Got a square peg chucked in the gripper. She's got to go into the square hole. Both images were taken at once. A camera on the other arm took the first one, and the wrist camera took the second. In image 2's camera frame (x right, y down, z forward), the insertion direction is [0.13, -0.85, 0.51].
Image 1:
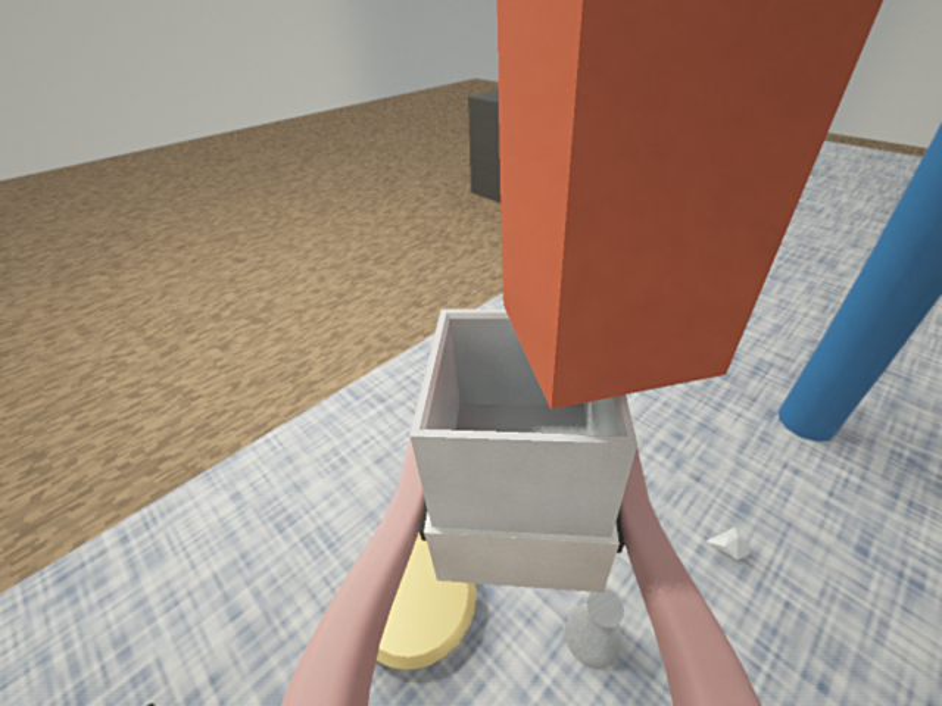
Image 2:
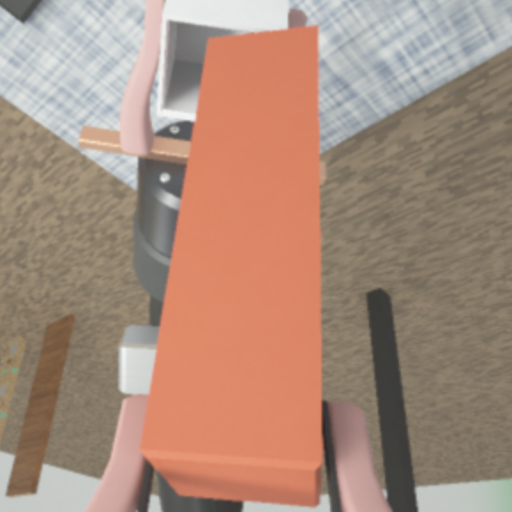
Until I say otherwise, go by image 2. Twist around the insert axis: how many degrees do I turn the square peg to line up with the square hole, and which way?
17°, clockwise
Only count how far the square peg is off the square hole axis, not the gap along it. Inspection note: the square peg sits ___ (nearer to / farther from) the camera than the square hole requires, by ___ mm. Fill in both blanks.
Nearer to, 4 mm
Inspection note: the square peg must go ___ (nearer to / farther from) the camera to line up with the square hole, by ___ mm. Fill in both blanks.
Farther from, 4 mm
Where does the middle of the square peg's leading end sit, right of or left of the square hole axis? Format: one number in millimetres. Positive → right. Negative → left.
18
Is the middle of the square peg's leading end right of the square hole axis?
Yes
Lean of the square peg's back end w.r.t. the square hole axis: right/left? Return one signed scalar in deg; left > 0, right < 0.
0
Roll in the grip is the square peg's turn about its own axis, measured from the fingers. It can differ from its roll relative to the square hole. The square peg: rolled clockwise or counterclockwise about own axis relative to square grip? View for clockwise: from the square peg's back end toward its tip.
Counterclockwise
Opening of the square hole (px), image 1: (521, 364)
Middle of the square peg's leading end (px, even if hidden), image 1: (600, 340)
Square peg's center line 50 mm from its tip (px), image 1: (643, 77)
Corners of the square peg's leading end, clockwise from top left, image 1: (509, 311), (635, 289), (714, 376), (554, 408)
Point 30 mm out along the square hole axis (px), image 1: (523, 237)
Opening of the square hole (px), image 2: (216, 77)
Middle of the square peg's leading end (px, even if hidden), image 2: (266, 76)
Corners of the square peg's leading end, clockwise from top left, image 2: (212, 39), (314, 26), (314, 110), (226, 118)
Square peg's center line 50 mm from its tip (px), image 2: (258, 181)
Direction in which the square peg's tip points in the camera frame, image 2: [0.13, -0.85, 0.51]
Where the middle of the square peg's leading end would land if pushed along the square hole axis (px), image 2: (266, 72)
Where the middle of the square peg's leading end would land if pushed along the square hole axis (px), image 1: (599, 349)
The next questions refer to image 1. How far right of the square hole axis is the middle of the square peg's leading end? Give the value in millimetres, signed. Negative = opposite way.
17
